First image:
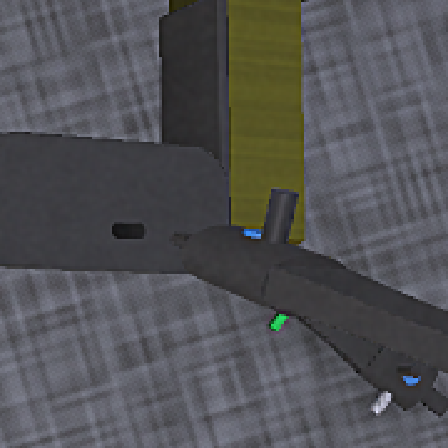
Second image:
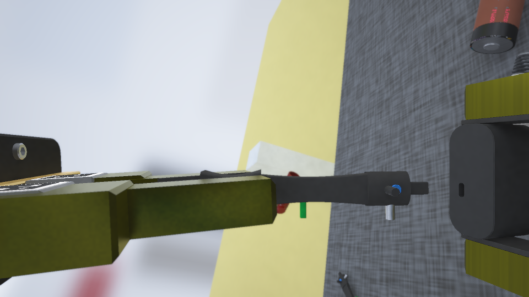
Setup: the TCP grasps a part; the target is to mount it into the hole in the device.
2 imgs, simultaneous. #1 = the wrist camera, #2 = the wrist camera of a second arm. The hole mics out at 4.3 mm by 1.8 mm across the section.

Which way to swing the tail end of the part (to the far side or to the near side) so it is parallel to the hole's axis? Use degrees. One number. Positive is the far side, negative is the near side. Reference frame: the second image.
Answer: -14.3
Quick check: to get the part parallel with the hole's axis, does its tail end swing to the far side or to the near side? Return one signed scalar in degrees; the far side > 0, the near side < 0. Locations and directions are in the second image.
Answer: -14.3
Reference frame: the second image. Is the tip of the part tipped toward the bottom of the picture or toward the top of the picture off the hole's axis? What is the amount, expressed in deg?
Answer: 1.7° down
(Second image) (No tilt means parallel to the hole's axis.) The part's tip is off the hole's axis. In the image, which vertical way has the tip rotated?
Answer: Down
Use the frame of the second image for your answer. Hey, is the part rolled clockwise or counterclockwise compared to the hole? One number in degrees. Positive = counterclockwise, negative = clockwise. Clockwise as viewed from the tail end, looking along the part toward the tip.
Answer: -0.1
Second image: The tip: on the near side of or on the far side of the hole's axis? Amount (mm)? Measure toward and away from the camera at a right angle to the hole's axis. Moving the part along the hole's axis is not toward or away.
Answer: 1 mm to the far side
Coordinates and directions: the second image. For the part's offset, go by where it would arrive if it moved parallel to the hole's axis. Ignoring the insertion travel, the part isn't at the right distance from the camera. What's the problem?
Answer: It's too far from the camera.
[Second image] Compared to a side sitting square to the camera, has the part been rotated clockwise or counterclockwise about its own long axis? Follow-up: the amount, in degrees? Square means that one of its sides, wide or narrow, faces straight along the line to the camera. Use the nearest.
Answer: 8.0° clockwise
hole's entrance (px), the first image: [128, 230]
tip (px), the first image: [185, 239]
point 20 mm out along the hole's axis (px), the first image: [252, 227]
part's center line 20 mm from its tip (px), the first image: [323, 292]
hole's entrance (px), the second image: [461, 190]
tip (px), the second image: [427, 188]
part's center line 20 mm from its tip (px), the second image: [358, 188]
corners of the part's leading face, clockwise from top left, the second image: [426, 181], [428, 181], [428, 194], [426, 194]
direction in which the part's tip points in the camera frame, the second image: [1.00, -0.01, -0.01]
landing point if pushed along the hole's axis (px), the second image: [458, 186]
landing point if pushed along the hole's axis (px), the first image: [121, 240]
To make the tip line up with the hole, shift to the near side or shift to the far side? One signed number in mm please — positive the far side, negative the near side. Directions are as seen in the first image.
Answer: 1
